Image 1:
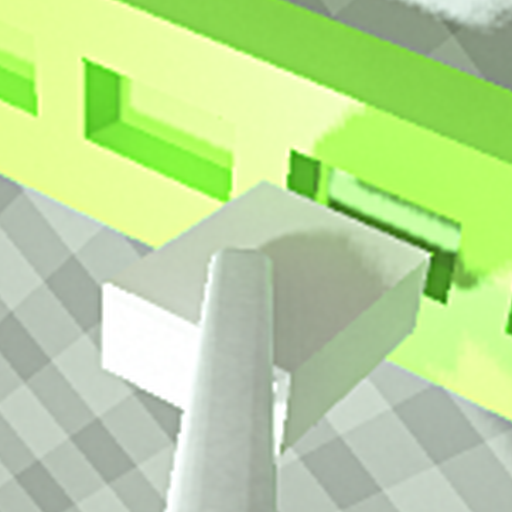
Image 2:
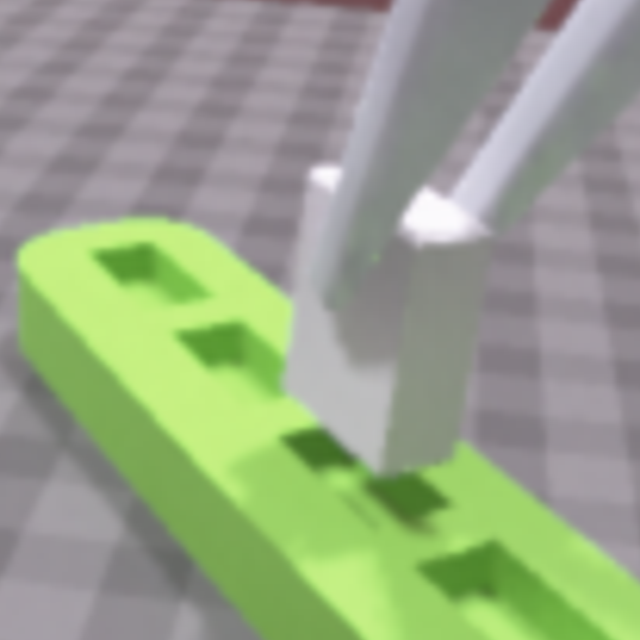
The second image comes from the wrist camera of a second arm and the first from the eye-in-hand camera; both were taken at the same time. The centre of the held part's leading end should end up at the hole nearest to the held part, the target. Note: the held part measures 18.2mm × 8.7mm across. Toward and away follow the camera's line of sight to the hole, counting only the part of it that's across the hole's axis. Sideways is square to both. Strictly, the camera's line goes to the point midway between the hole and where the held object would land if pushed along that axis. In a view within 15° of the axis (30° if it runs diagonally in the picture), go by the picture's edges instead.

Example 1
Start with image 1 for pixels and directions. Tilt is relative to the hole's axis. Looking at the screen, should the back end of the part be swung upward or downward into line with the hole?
downward
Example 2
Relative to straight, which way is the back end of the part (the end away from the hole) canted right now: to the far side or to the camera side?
Camera side
